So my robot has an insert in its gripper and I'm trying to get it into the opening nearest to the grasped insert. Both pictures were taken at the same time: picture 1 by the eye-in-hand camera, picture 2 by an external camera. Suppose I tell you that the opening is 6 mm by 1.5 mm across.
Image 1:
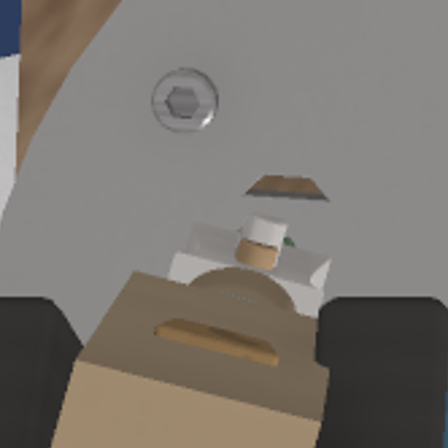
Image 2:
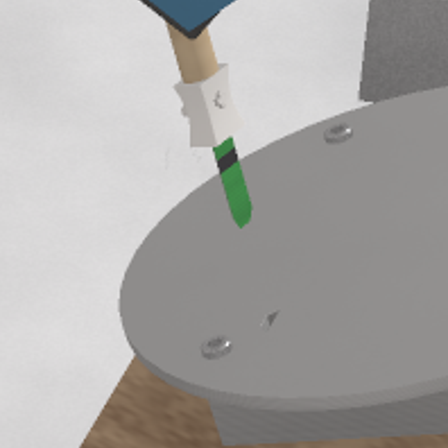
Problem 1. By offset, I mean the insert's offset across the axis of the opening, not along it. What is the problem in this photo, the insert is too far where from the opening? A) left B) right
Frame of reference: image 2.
B

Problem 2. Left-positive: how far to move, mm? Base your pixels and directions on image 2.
0.8 mm

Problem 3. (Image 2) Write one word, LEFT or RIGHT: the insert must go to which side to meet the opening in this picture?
LEFT

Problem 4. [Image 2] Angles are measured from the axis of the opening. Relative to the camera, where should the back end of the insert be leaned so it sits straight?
Toward the camera

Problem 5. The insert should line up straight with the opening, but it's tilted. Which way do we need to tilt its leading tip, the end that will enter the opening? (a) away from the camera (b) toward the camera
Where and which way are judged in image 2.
a

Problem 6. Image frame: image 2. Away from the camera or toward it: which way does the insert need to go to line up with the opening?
toward

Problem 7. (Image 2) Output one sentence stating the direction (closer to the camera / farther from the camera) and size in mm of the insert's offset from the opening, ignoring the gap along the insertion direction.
The insert is 1.4 mm farther from the camera.

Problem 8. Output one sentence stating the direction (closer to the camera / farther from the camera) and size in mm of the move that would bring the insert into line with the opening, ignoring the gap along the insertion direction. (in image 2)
Move it 1.4 mm closer to the camera.

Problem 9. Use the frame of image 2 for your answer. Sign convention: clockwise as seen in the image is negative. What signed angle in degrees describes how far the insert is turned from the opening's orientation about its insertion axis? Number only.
-12.4

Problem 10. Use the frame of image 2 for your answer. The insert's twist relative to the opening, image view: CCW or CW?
CW
